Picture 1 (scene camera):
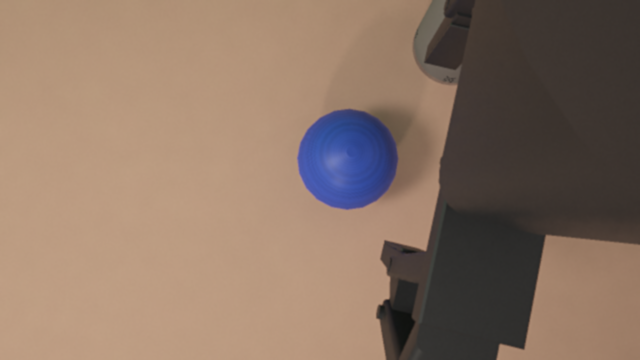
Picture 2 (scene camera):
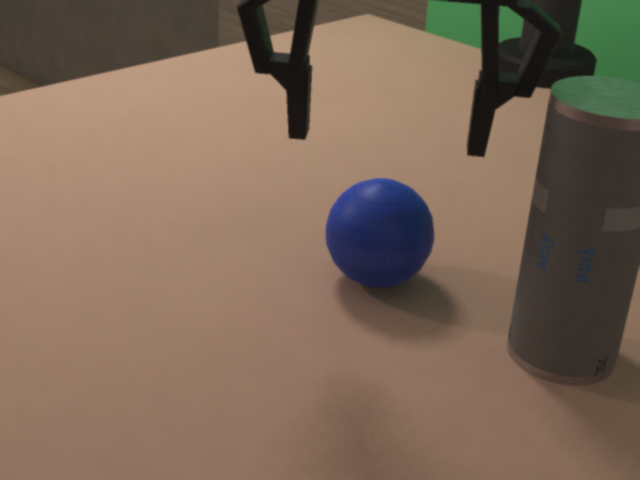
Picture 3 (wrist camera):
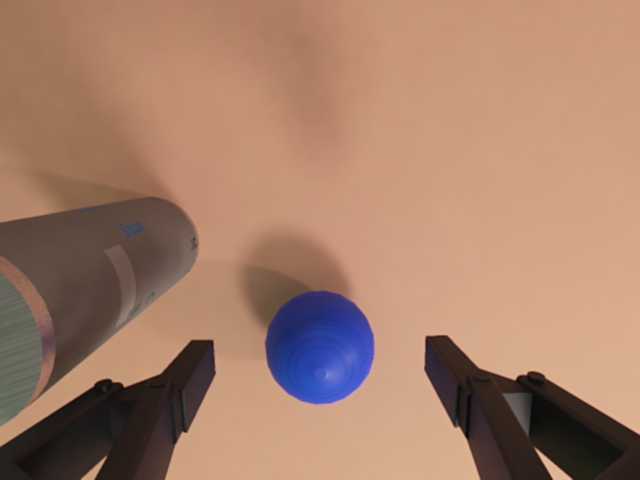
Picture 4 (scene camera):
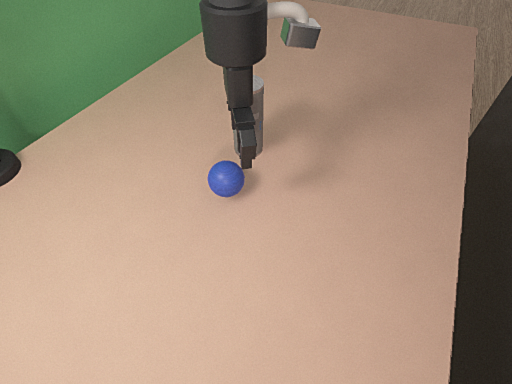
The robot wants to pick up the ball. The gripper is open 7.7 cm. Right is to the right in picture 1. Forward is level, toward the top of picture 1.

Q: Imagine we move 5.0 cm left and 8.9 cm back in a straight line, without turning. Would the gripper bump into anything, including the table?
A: No.
